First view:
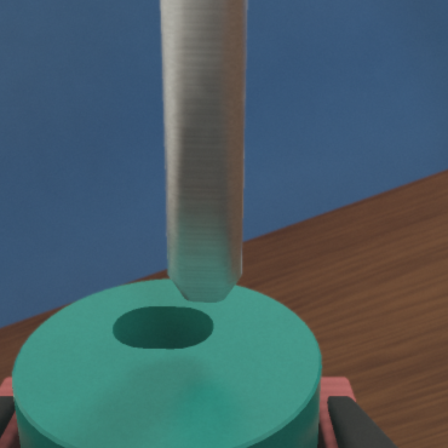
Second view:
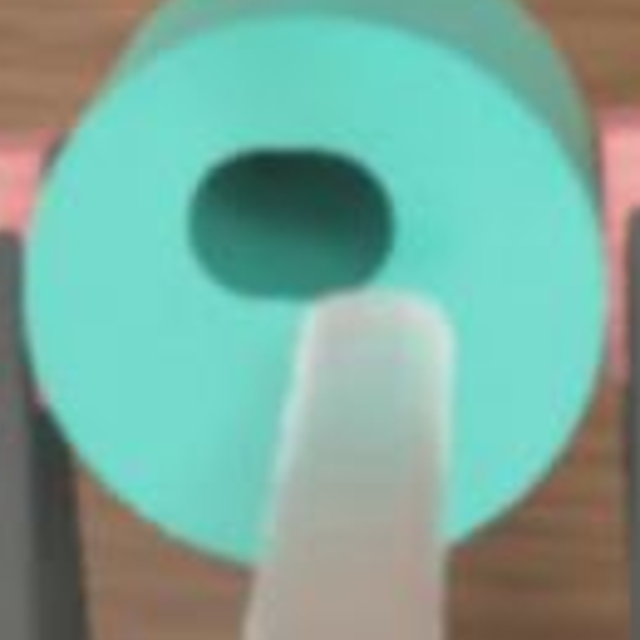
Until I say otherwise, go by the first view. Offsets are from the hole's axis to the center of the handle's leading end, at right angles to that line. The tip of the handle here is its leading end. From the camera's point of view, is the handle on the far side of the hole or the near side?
The near side
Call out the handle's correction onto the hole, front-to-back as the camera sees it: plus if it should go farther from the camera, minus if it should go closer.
+5.8 mm
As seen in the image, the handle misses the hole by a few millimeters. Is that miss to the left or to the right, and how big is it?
To the right, 6.9 mm
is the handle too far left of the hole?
no
